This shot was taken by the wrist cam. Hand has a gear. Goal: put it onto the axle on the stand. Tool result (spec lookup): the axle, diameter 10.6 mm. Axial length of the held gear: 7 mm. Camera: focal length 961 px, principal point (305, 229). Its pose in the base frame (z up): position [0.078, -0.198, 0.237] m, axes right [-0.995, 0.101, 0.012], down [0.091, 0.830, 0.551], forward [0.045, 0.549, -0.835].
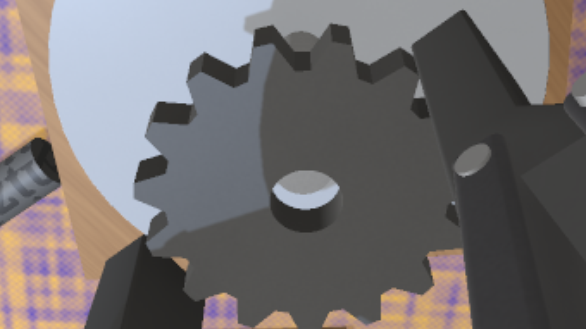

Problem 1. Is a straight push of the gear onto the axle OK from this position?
Yes. It's lined up and straight, so push it straight on.
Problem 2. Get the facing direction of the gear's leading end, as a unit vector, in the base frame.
[0.00, 0.00, -1.00]
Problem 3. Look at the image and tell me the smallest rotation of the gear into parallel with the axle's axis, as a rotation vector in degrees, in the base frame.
[0, 0, 0]
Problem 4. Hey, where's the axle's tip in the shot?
(303, 168)
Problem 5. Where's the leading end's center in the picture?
(305, 179)
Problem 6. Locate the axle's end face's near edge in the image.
(302, 141)
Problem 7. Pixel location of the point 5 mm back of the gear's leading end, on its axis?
(306, 194)
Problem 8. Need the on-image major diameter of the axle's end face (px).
61
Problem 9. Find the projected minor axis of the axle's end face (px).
52
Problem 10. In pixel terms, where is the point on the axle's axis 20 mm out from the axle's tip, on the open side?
(304, 231)
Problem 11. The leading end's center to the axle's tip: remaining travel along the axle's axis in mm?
4.1 mm
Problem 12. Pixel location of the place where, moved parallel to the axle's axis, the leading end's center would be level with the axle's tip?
(305, 167)
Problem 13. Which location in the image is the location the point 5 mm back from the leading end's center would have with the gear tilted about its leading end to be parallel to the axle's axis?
(306, 194)
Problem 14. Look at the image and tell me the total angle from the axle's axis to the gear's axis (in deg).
0
